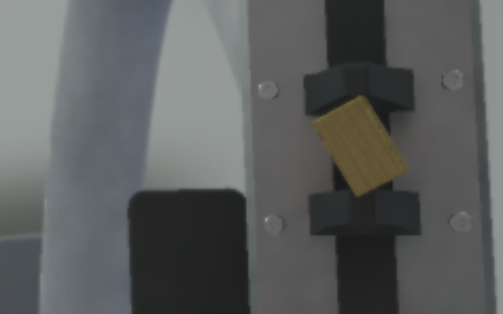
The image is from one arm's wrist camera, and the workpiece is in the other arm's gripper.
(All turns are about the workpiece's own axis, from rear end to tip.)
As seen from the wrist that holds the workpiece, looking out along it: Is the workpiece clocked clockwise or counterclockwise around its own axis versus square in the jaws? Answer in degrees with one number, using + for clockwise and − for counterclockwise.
27

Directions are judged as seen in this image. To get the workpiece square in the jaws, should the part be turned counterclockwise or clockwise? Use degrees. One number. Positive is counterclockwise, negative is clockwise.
-27

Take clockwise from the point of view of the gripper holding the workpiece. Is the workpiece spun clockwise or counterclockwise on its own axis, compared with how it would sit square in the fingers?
Clockwise
